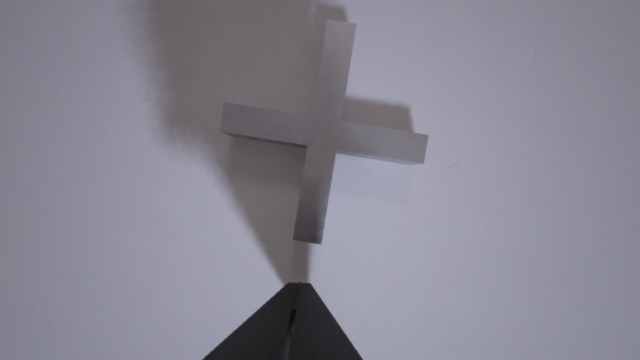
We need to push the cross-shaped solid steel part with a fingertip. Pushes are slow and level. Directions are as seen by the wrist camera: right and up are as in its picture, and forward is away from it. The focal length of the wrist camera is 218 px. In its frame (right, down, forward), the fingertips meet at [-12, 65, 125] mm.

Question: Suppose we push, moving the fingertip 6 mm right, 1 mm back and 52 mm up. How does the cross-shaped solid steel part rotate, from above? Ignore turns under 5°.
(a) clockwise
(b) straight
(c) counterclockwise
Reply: b
